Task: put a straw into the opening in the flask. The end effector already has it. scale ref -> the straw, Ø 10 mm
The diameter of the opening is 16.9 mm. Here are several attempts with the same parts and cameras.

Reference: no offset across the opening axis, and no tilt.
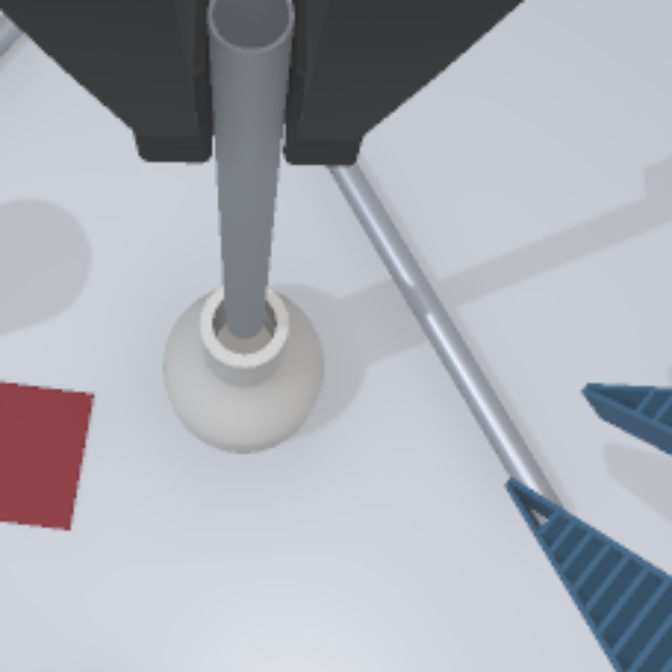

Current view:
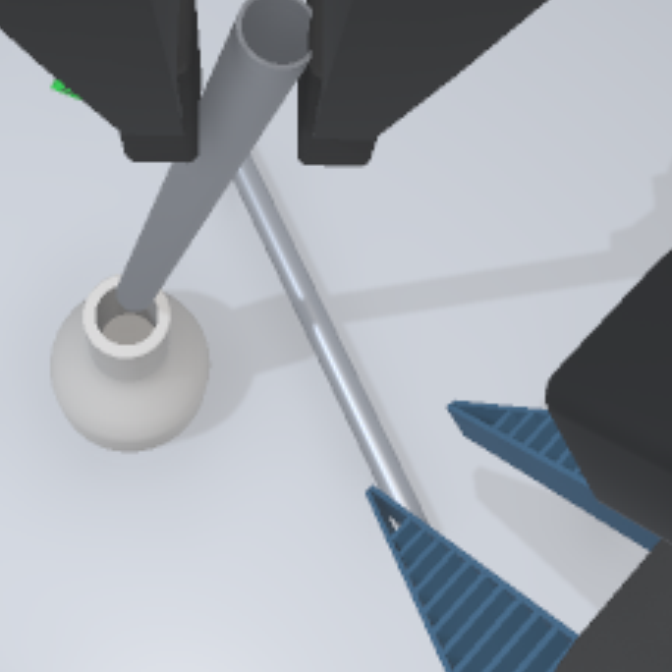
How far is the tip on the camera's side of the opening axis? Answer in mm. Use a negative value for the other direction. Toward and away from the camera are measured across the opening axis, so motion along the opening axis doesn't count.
-2.3

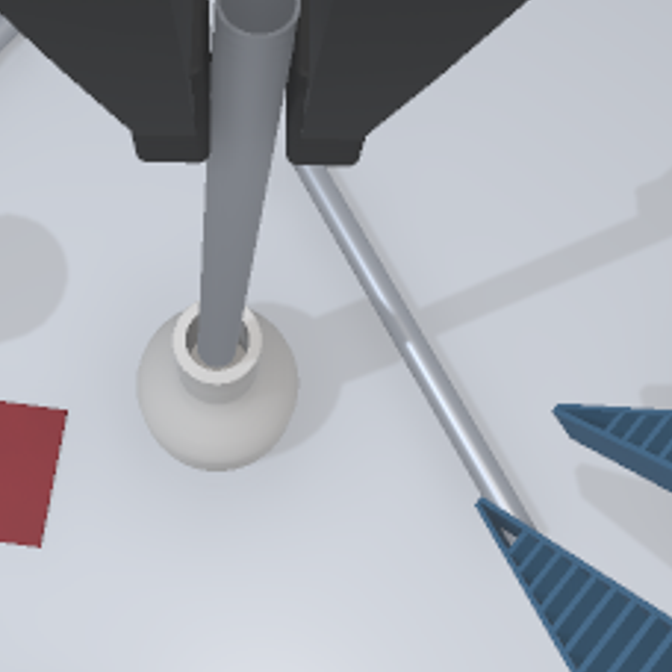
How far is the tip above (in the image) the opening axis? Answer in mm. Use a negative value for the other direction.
-3.8

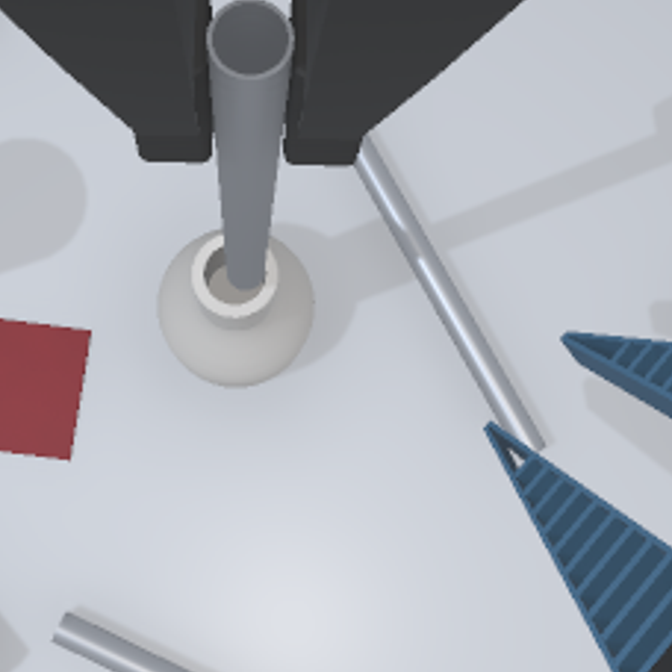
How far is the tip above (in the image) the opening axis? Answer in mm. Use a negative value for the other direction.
-0.7
